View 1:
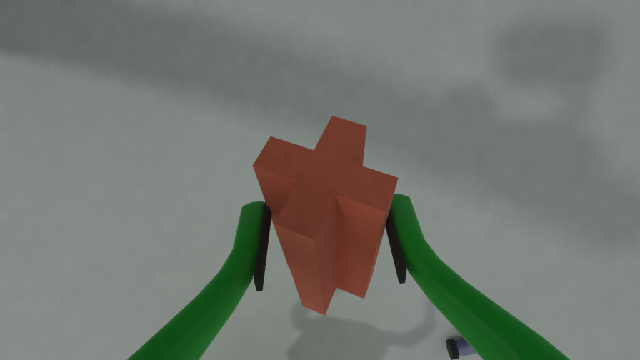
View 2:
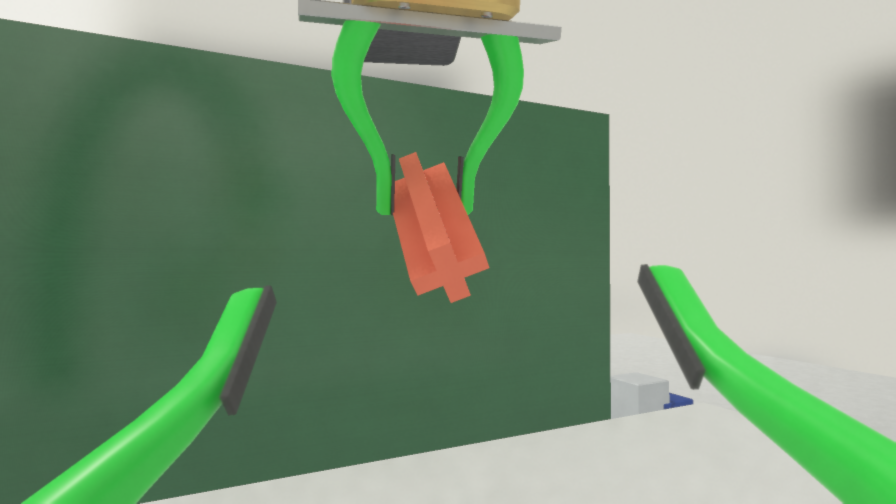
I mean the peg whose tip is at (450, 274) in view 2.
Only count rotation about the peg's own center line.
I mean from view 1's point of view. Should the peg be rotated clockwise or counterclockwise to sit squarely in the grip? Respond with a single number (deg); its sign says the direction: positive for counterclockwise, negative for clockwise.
26
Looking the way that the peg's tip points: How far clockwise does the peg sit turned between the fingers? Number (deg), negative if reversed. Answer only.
26
